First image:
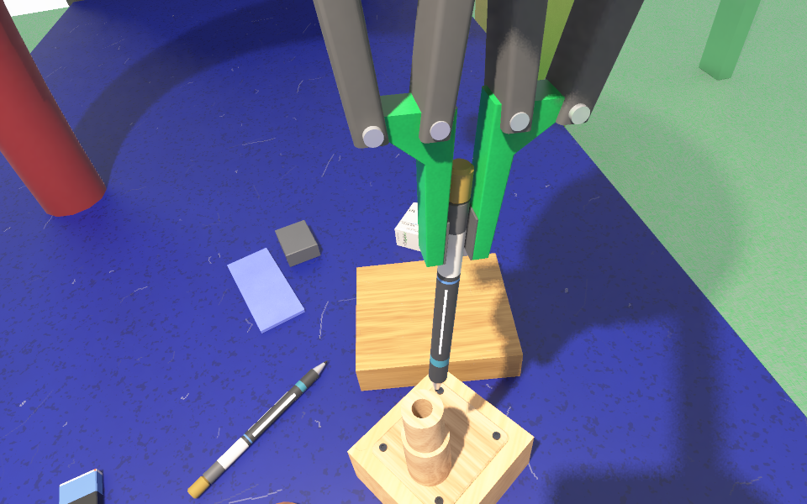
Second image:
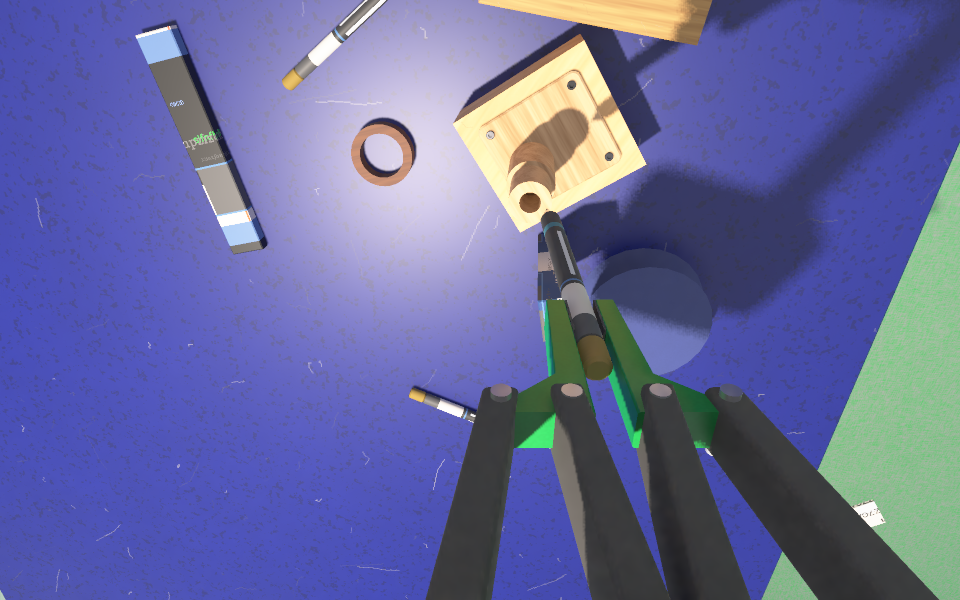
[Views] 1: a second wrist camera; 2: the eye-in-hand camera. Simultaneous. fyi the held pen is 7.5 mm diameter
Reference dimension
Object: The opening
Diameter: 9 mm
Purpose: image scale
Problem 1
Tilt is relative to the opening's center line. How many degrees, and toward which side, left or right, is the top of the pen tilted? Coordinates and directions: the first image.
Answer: 6 degrees, right
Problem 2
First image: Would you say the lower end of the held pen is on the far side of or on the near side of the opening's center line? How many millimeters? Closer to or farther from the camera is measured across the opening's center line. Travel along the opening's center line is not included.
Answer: 2 mm to the far side
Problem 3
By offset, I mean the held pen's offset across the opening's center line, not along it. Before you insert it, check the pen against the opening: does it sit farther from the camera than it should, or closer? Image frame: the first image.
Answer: Farther
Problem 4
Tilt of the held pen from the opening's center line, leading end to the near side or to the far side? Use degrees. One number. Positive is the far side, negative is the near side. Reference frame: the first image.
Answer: -1
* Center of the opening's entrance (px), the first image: [422, 408]
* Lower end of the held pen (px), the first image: [436, 391]
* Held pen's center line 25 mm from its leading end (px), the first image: [439, 355]
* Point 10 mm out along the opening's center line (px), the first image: [420, 396]
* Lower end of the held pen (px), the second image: [546, 209]
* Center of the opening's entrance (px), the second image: [530, 202]
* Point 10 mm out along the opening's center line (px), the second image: [529, 211]
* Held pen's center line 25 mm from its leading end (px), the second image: [554, 233]
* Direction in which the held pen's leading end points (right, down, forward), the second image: [0.00, -0.49, 0.87]
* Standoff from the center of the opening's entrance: 10 mm
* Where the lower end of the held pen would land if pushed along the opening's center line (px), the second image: [546, 201]
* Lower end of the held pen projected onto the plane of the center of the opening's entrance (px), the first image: [437, 402]
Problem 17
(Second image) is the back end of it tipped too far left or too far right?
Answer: right
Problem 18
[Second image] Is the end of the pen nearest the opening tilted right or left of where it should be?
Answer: left
